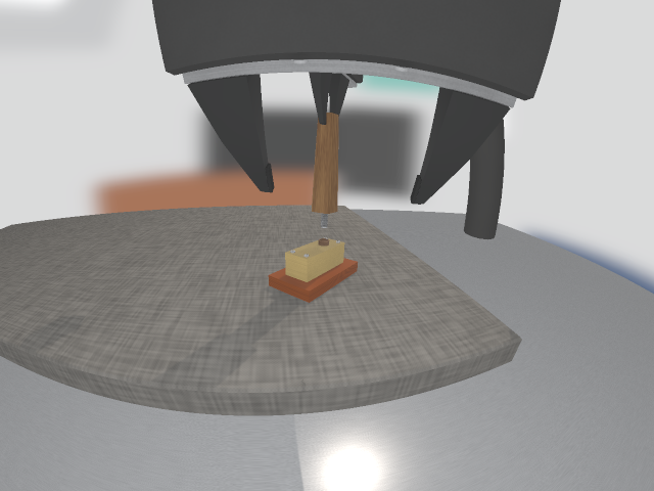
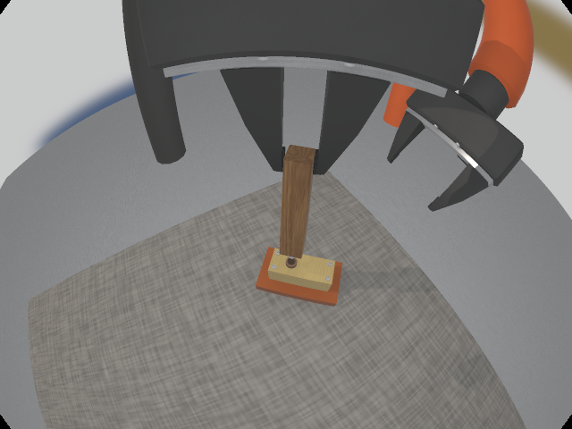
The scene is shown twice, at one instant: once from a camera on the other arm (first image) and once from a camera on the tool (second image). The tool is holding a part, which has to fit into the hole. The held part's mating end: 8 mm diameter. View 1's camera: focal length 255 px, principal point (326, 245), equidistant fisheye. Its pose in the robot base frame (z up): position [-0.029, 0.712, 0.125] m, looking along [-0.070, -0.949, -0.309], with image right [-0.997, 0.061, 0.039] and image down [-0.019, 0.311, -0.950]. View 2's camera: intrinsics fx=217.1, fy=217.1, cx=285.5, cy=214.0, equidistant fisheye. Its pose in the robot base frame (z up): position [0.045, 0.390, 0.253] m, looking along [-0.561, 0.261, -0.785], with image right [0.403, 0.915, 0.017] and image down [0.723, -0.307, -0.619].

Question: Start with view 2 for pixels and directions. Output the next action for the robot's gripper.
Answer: It's lined up and straight, so guide it straight in.
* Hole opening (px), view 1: (323, 239)
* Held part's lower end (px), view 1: (324, 227)
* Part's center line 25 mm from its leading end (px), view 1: (324, 204)
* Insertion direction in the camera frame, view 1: [-0.04, 0.95, 0.31]
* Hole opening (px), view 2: (291, 261)
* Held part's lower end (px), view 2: (291, 255)
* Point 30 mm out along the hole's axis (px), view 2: (292, 247)
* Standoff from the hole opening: 0.0145 m
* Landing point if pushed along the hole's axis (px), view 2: (291, 261)
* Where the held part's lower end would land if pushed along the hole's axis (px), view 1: (323, 239)

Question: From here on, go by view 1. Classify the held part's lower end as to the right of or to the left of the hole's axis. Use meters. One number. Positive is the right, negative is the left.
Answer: -0.0003
